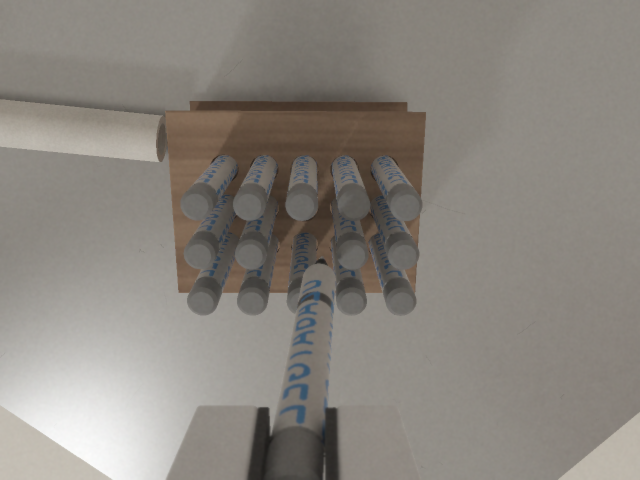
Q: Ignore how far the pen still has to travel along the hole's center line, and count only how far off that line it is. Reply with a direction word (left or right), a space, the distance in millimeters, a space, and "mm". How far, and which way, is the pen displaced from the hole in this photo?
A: right 5.4 mm

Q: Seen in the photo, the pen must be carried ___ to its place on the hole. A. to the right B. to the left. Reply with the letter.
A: B

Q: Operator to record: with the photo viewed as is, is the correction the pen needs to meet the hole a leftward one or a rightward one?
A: Leftward

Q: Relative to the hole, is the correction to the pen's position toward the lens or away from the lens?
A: Toward the lens

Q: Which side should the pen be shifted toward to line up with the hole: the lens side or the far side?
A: the lens side

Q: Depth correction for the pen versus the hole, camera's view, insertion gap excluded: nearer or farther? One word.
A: nearer

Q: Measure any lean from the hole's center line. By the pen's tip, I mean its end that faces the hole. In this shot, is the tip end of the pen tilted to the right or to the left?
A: It's tilted to the right.

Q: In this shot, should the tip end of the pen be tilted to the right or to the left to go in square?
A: It should be tilted to the left.
